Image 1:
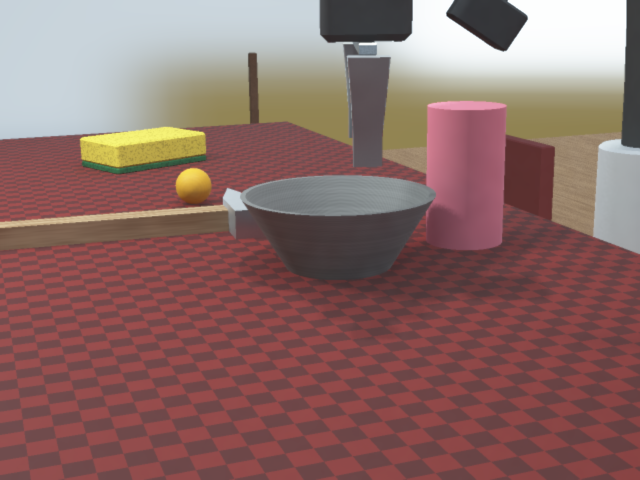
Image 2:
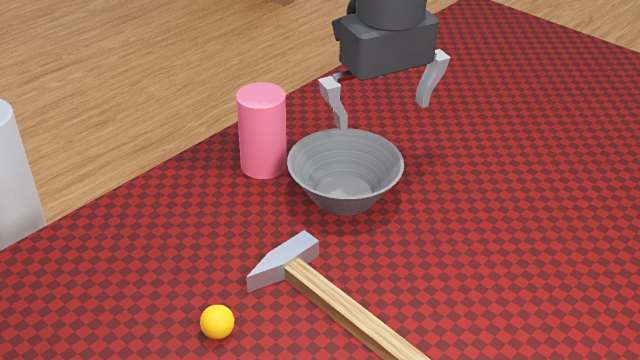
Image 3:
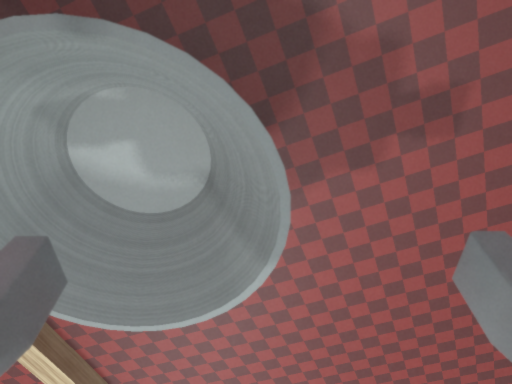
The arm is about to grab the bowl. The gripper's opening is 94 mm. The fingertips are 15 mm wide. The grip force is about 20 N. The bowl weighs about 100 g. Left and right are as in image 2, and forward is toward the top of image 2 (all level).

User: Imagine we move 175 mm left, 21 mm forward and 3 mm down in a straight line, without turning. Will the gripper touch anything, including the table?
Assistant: Yes
